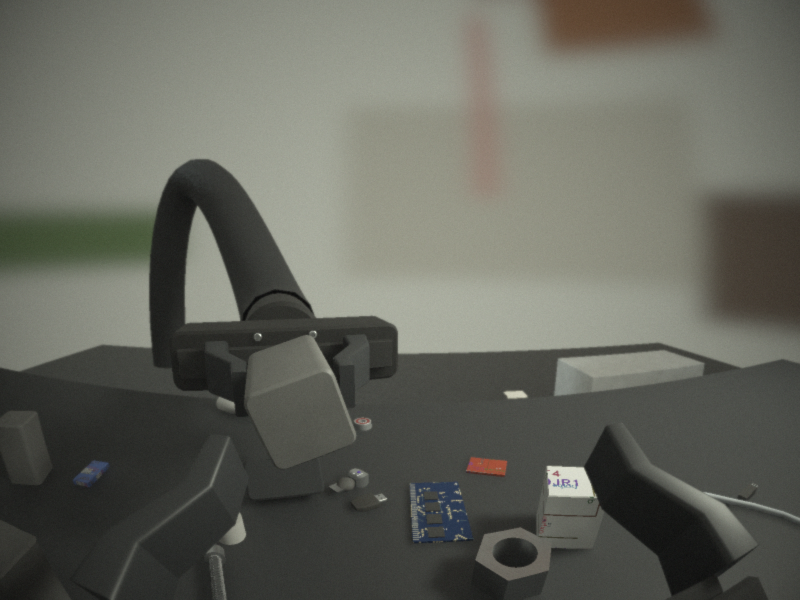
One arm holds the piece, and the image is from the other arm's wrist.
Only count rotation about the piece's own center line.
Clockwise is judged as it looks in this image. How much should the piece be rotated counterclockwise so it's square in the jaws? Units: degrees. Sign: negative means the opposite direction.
-17
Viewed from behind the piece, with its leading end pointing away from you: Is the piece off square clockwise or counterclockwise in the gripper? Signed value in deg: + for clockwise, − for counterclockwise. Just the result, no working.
17
